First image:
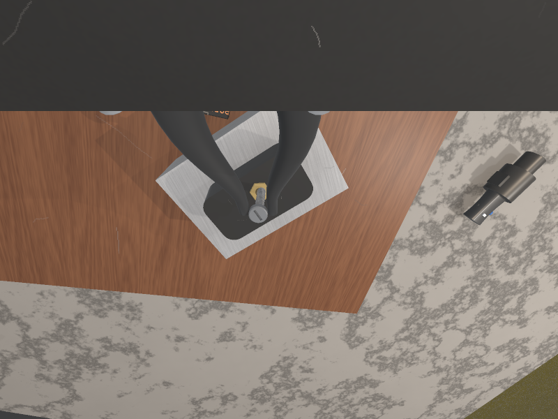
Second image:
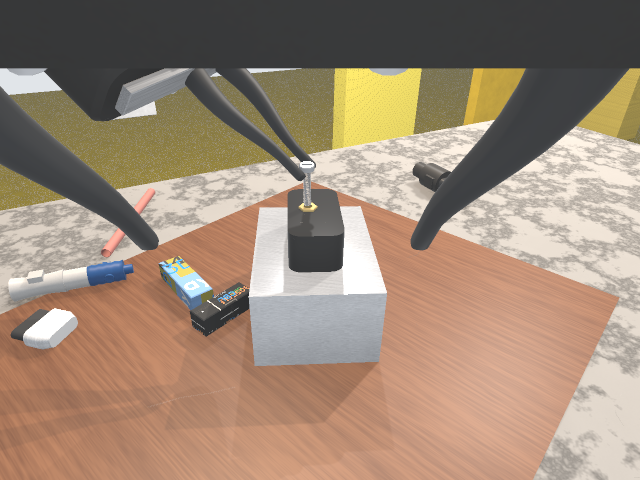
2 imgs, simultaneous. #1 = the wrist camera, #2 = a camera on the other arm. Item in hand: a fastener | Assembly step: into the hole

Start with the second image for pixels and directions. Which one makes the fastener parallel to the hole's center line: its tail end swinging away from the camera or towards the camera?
Away

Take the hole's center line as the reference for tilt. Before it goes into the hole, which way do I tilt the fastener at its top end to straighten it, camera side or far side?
Far side

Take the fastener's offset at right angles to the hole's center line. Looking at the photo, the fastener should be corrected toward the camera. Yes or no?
Yes

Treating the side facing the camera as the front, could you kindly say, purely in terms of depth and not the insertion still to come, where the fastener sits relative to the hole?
Behind it
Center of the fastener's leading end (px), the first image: [261, 191]
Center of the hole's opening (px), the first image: [260, 192]
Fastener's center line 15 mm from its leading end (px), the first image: [259, 202]
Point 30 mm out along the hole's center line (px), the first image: [262, 214]
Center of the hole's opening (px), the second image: [308, 206]
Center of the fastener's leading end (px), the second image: [307, 204]
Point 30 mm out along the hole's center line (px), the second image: [308, 162]
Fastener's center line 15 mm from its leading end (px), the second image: [307, 184]
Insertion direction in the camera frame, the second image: [-0.01, 0.85, 0.52]
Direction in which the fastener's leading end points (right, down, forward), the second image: [0.00, 0.78, 0.62]
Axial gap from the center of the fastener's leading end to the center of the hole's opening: 0.7 mm
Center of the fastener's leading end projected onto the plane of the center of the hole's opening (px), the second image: [307, 205]
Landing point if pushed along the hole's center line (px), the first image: [261, 190]
